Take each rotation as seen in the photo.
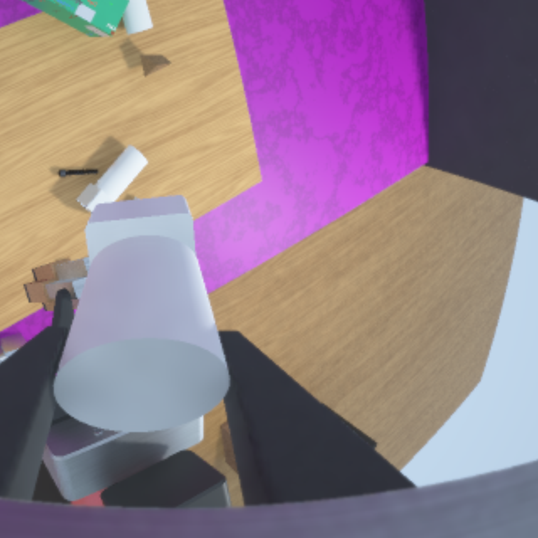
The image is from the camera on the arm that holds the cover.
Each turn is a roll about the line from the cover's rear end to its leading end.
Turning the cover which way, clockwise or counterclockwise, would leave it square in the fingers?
clockwise
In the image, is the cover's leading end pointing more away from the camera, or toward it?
away
